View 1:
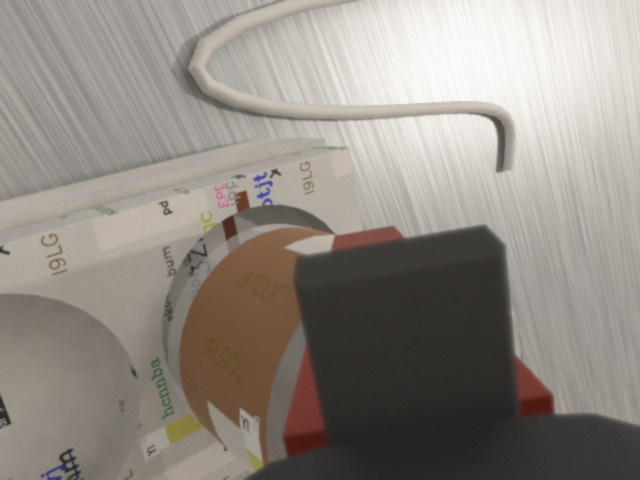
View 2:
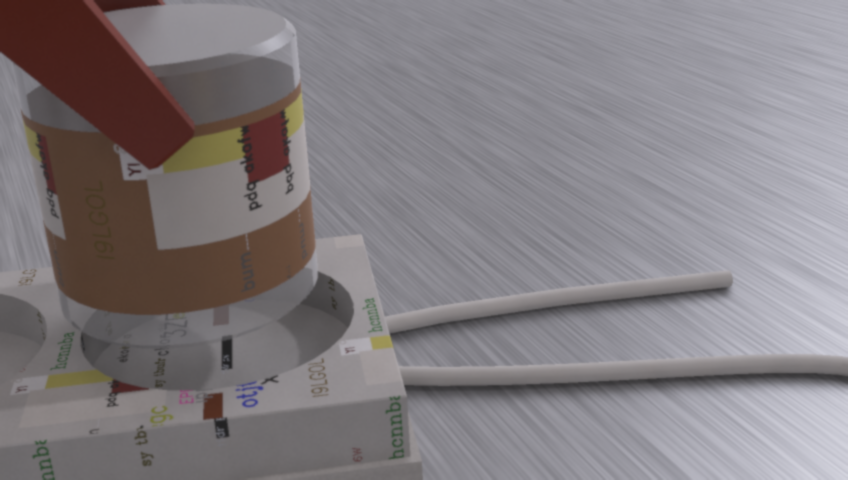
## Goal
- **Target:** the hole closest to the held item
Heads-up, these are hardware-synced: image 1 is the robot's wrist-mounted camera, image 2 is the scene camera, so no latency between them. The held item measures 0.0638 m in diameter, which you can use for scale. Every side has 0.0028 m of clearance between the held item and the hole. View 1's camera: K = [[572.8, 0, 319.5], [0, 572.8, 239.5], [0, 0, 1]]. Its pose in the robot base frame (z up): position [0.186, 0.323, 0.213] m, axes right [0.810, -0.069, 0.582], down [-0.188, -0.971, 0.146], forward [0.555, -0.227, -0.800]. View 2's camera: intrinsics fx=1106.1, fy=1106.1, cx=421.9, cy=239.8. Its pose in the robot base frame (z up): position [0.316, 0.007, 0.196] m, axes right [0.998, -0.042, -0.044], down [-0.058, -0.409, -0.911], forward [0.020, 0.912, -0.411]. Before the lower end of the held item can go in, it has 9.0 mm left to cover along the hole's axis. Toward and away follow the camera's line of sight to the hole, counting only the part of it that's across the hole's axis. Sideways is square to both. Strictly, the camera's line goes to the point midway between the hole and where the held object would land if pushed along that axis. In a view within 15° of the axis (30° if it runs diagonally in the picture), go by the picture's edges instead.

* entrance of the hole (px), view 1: (269, 314)
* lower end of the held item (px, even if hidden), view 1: (269, 329)
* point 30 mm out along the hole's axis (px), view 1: (325, 342)
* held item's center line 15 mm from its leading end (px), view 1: (296, 344)
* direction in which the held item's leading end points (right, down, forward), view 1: [-0.58, -0.15, 0.80]
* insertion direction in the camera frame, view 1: [-0.58, -0.15, 0.80]
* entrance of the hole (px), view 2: (219, 318)
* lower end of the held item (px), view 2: (192, 289)
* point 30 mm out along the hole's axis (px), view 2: (204, 210)
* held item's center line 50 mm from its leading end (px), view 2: (164, 99)
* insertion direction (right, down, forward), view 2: [0.04, 0.91, 0.41]
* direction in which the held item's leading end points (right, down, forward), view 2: [0.04, 0.91, 0.41]
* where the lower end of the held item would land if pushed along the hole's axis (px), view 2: (197, 321)
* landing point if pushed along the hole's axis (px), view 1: (254, 321)
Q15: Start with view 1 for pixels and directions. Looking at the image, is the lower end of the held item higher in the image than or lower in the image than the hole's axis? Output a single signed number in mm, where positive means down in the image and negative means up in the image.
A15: 4.1
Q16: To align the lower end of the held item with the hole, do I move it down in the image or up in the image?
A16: up
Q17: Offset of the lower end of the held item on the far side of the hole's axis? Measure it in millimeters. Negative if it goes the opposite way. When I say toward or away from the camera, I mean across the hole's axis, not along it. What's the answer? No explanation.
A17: -3.9
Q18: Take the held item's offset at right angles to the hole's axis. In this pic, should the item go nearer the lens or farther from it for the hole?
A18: Farther
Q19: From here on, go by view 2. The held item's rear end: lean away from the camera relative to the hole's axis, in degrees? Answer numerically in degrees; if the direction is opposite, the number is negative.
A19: 0
